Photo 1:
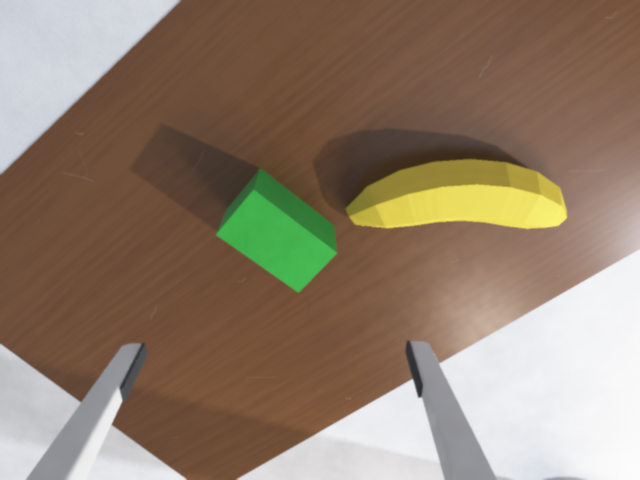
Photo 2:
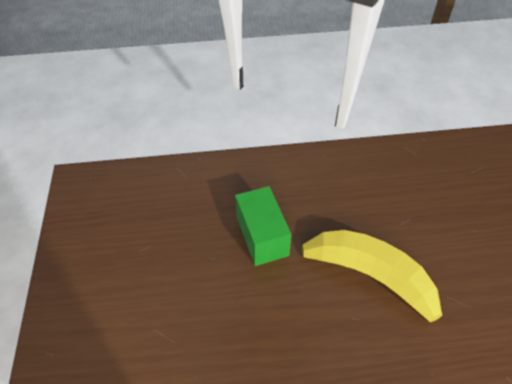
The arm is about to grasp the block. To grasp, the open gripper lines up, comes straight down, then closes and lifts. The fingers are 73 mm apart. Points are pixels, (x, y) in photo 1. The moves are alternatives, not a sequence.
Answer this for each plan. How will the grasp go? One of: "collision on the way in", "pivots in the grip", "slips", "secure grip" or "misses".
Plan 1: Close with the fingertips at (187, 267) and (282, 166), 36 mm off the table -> misses
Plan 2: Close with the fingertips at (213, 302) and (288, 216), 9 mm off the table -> collision on the way in
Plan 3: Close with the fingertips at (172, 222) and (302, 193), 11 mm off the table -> slips
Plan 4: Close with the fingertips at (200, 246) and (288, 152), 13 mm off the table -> secure grip
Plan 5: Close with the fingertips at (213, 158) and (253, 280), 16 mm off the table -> slips
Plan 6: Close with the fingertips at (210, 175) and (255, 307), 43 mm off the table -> misses
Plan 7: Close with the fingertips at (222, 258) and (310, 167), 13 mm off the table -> secure grip
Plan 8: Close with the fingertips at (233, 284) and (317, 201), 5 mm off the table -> secure grip
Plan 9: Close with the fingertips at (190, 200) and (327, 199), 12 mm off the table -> slips
